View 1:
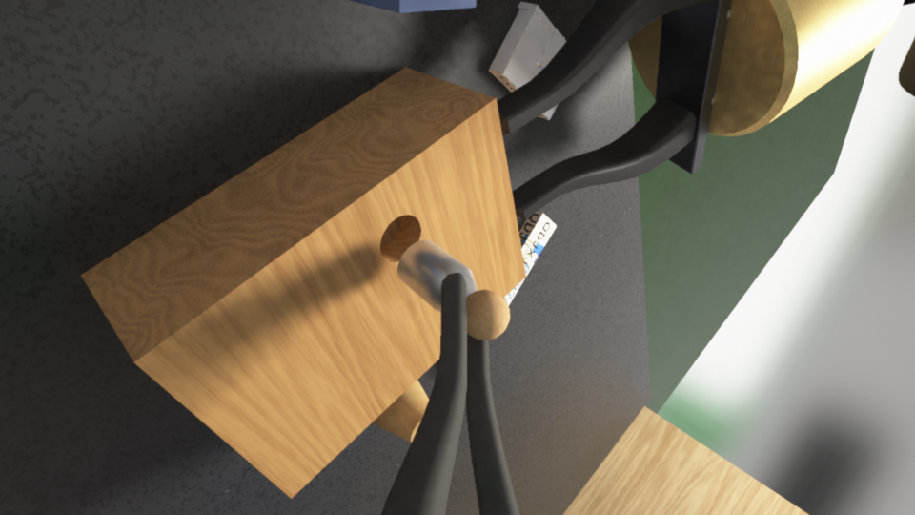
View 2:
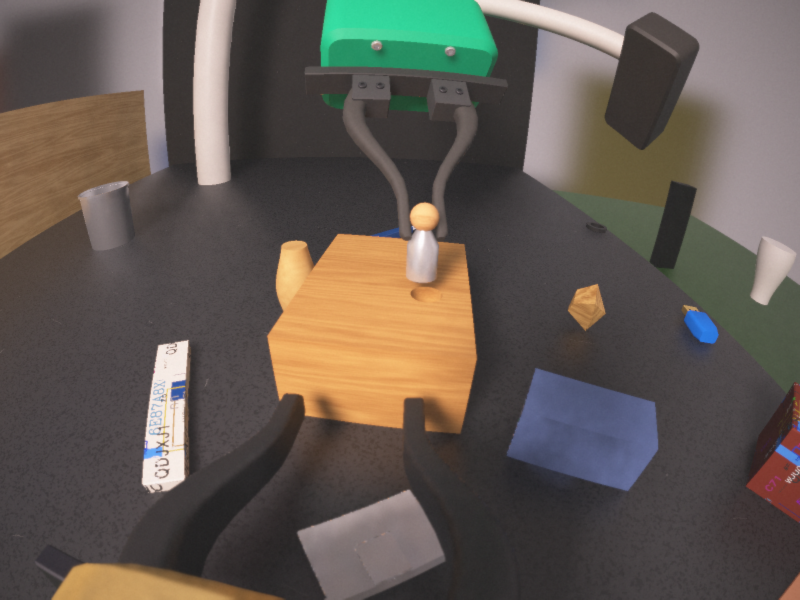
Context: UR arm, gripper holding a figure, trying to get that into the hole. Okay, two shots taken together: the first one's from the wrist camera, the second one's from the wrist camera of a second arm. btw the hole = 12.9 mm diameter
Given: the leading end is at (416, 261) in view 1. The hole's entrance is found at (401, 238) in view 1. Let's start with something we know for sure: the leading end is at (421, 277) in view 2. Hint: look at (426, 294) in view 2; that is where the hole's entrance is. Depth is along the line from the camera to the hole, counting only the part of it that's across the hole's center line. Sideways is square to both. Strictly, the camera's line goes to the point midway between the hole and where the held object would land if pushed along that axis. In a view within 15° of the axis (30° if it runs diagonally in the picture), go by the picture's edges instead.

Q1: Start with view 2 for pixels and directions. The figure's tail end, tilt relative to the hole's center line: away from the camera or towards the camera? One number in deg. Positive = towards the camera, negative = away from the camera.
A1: -3
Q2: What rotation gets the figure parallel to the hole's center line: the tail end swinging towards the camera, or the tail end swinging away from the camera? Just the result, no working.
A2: Towards
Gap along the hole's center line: 6.6 mm
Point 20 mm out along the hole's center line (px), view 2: (430, 248)
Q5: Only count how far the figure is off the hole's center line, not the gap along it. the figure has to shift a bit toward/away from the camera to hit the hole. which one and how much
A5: toward, 1.5 mm
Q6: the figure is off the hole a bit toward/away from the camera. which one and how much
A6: away, 1.5 mm
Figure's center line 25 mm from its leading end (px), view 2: (424, 215)
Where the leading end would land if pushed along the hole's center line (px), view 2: (419, 292)
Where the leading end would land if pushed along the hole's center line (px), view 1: (399, 249)
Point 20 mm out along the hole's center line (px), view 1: (456, 274)
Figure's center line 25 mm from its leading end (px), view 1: (486, 315)
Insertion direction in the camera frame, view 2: [-0.05, 0.87, 0.49]
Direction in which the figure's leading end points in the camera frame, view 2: [-0.04, 0.90, 0.44]
